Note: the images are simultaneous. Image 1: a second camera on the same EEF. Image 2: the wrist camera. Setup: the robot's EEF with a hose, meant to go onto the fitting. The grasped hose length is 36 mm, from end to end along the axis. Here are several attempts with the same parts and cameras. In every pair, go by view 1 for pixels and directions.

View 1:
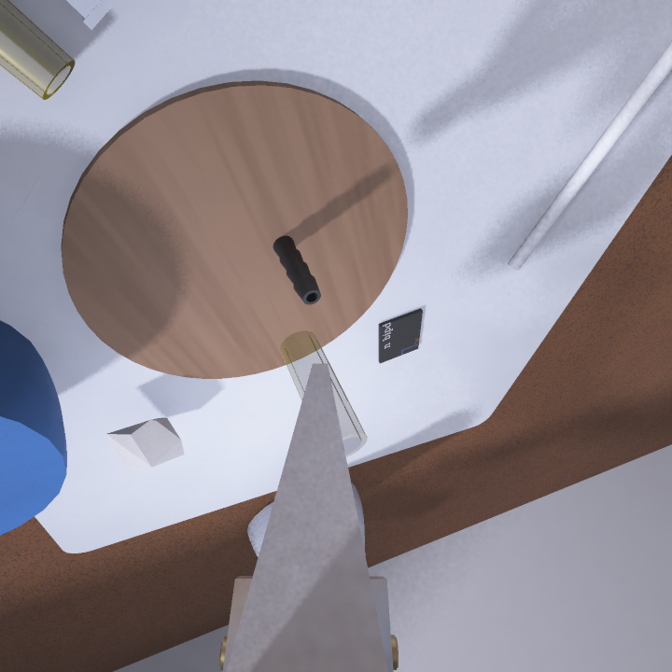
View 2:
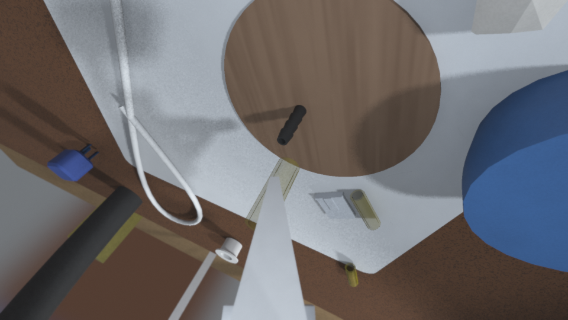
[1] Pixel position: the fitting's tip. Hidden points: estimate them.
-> (312, 297)
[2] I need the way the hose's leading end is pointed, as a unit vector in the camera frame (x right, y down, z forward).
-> [-0.38, -0.70, 0.61]
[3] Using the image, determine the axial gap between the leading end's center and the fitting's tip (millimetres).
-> 16 mm

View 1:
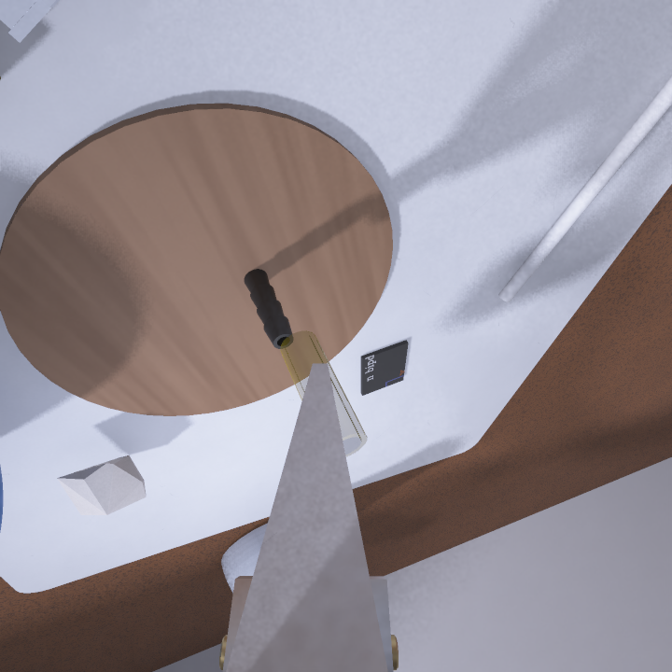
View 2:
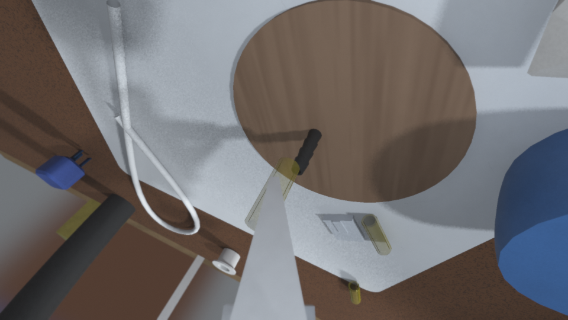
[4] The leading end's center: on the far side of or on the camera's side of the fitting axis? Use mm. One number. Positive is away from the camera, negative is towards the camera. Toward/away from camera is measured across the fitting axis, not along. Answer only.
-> 4
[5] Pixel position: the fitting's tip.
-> (283, 341)
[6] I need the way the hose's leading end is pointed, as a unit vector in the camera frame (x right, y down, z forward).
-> [-0.38, -0.70, 0.61]
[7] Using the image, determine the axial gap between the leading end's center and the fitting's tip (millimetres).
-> 0 mm

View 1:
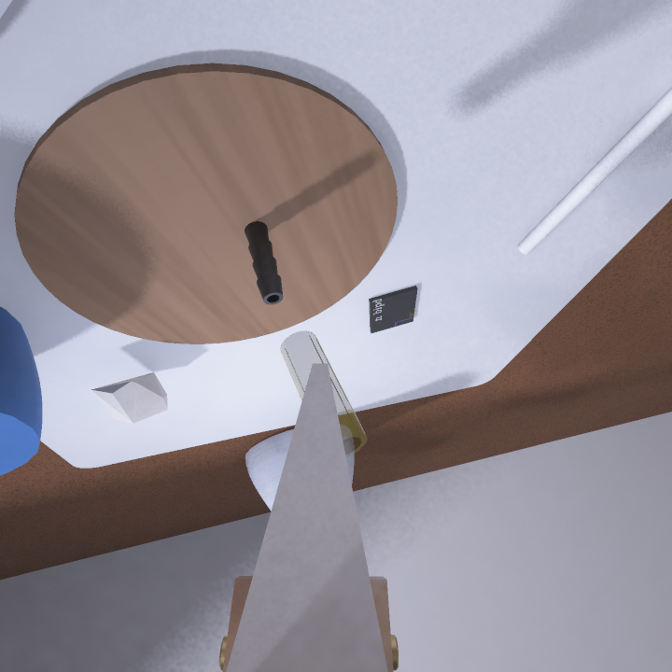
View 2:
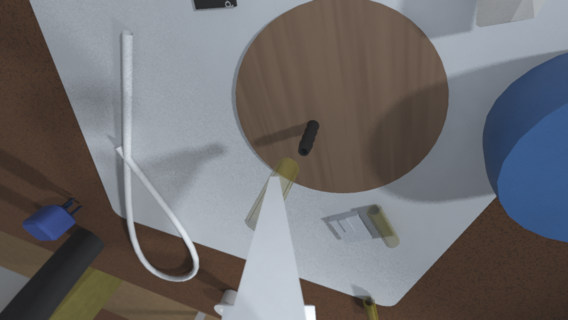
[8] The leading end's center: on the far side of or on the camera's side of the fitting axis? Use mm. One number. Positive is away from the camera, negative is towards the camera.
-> 2
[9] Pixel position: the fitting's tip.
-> (273, 298)
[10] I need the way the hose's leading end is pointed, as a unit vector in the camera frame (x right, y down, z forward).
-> [-0.38, -0.70, 0.61]
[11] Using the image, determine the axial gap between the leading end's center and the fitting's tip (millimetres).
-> 16 mm

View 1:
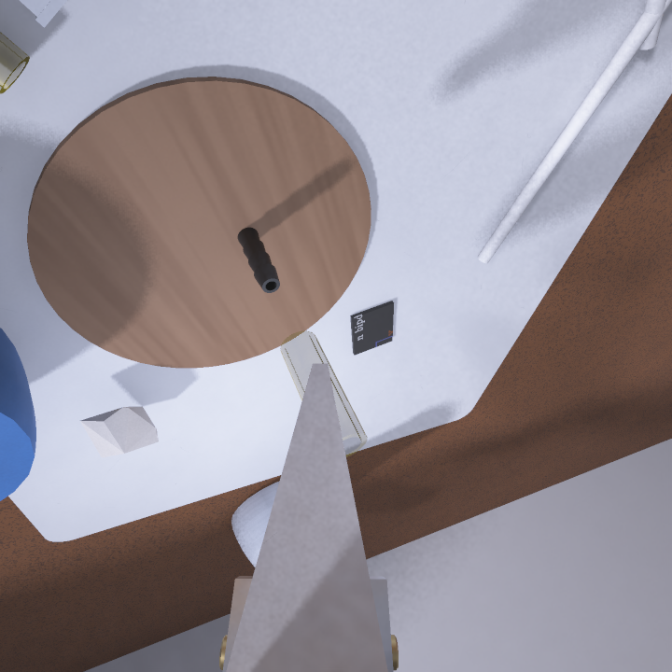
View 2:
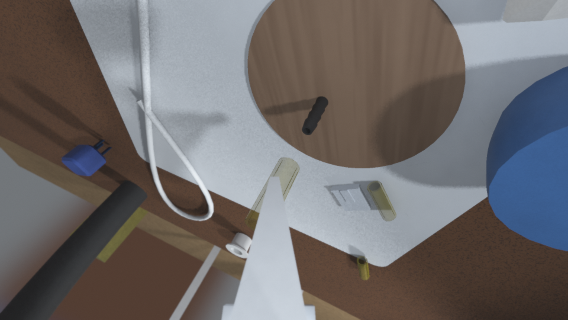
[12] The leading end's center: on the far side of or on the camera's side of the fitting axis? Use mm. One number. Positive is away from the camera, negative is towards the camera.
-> 0
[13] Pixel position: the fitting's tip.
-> (271, 285)
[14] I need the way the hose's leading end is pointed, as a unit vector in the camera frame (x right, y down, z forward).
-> [-0.38, -0.70, 0.61]
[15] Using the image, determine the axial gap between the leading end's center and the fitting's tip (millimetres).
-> 27 mm

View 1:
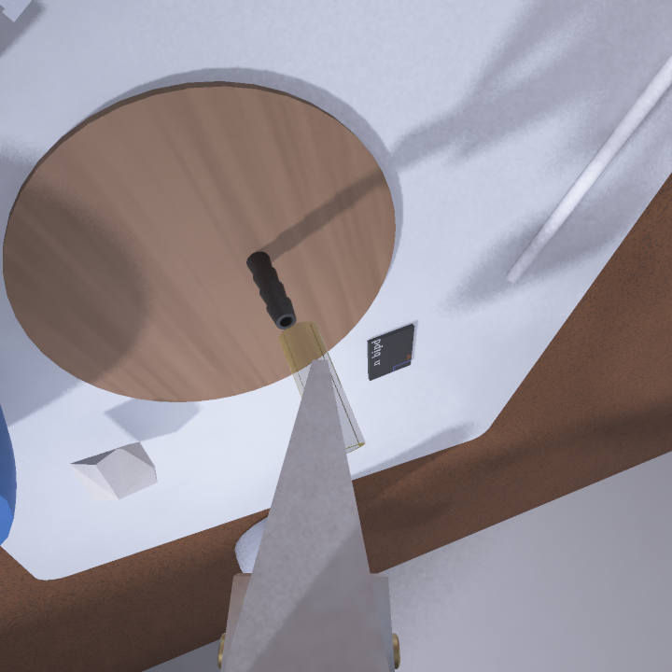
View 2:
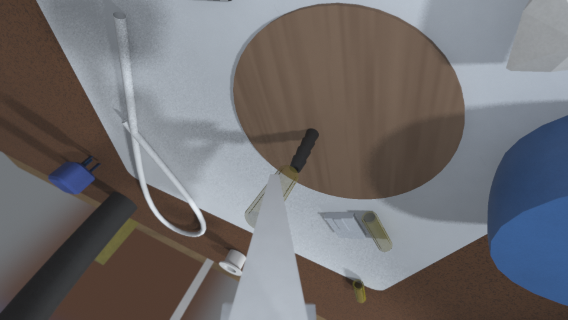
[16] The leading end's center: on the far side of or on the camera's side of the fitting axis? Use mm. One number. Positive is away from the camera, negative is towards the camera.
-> 0
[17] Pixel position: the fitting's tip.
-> (286, 321)
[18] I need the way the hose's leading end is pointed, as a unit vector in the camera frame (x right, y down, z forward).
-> [-0.37, -0.86, 0.35]
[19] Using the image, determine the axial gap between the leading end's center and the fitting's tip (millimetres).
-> 5 mm
